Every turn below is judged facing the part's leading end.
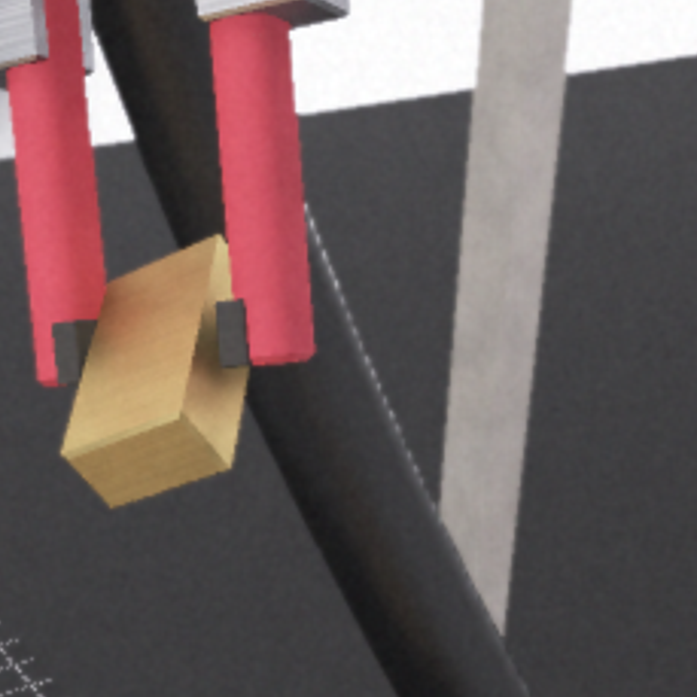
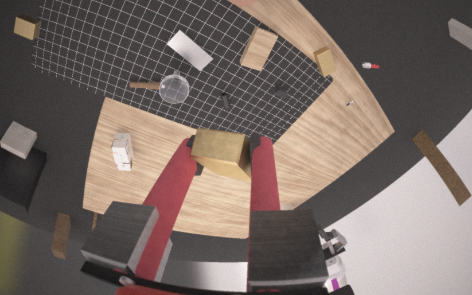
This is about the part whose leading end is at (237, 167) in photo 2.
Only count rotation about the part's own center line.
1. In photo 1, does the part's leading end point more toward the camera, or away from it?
Toward

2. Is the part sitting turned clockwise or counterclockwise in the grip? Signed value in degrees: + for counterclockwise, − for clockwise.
11
